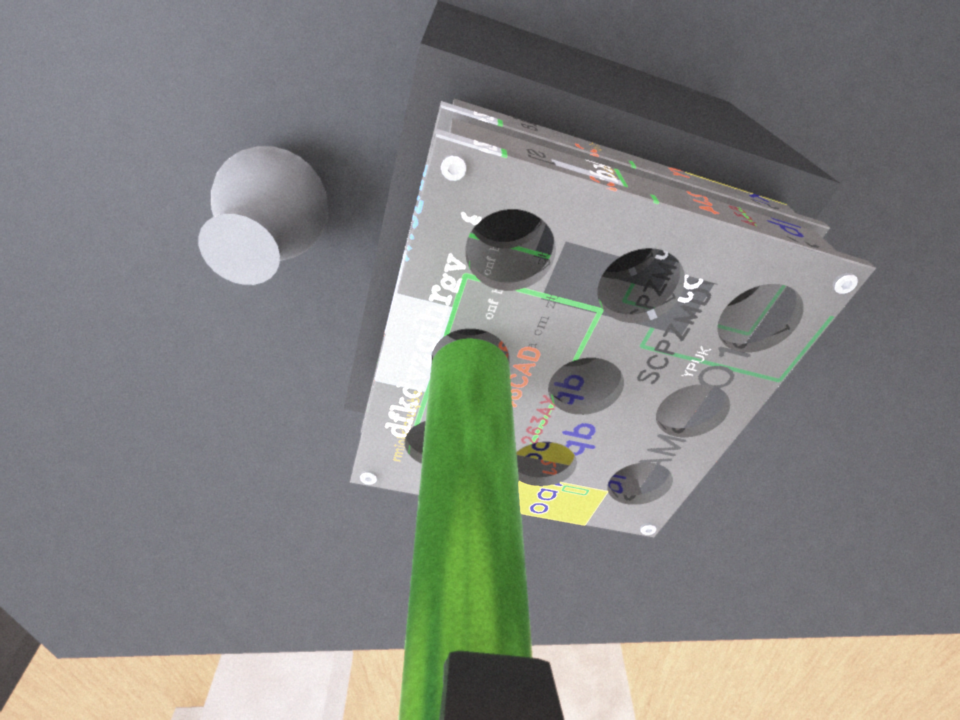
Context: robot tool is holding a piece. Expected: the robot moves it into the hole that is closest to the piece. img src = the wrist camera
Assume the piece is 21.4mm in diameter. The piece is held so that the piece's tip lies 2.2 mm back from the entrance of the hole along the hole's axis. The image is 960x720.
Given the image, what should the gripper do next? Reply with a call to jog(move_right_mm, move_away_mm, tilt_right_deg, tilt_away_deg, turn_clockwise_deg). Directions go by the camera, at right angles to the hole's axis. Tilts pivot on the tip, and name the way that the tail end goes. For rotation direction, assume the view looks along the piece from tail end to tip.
jog(0.0, -0.1, 0, 0, 0)
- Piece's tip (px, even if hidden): [470, 365]
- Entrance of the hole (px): [470, 360]
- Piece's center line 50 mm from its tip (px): [469, 520]
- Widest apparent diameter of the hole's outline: 78 px
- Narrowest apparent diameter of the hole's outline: 61 px
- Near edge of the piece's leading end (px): [470, 340]
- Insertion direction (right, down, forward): [-0.01, -0.62, 0.79]
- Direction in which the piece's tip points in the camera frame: [-0.01, -0.62, 0.78]
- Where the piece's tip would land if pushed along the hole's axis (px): [470, 360]
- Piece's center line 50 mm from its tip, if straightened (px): [469, 519]
